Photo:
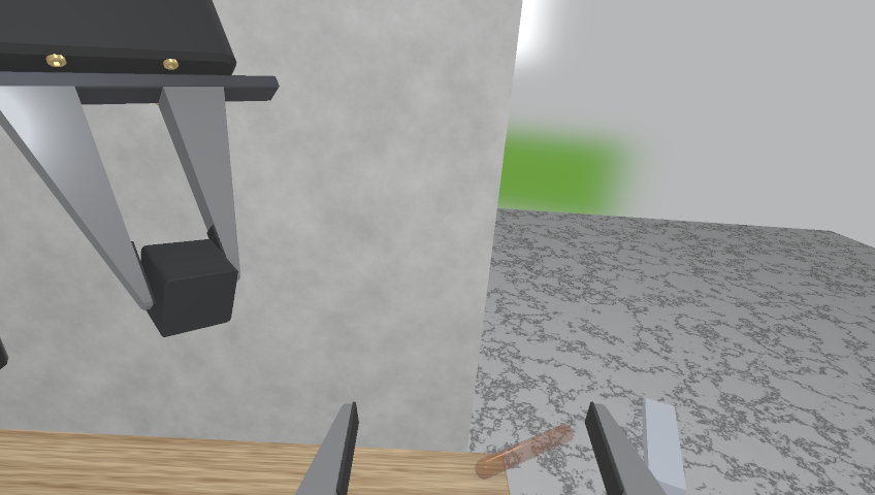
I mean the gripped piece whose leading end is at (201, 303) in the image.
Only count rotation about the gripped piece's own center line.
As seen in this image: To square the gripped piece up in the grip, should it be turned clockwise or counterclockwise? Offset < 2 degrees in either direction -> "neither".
counterclockwise

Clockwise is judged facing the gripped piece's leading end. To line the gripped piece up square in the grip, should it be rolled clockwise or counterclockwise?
counterclockwise

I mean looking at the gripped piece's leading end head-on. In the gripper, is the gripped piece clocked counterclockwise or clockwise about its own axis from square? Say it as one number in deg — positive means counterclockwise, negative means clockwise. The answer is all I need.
-8

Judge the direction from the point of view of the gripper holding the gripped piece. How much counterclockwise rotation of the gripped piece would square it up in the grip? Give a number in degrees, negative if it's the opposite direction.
-8

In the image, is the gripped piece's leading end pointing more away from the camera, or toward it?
toward
